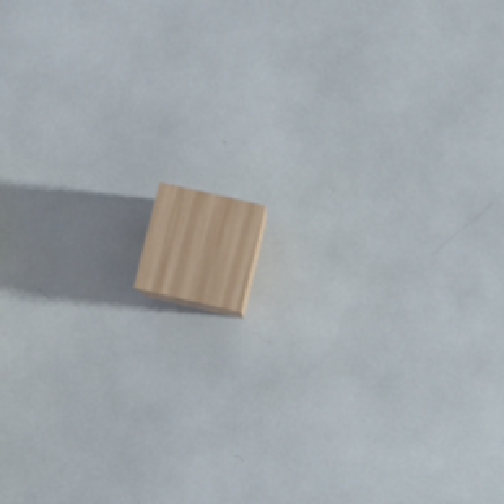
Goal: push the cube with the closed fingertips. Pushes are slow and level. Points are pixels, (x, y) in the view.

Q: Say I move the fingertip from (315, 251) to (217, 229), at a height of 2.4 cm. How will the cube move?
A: It slides, and turns counterclockwise by about 25° (seen from above).
